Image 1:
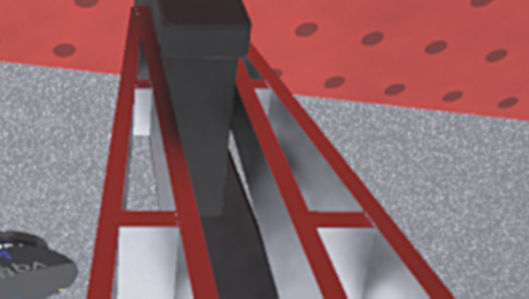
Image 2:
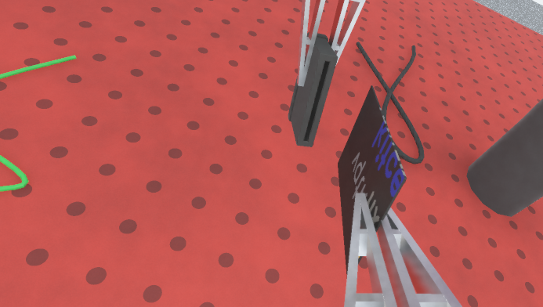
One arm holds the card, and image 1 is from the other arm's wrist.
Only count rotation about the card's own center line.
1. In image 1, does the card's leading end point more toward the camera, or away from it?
toward

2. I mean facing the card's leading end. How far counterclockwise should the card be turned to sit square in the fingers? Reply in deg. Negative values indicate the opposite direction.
-18

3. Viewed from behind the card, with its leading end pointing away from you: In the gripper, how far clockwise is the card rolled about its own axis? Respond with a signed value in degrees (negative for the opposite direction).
18
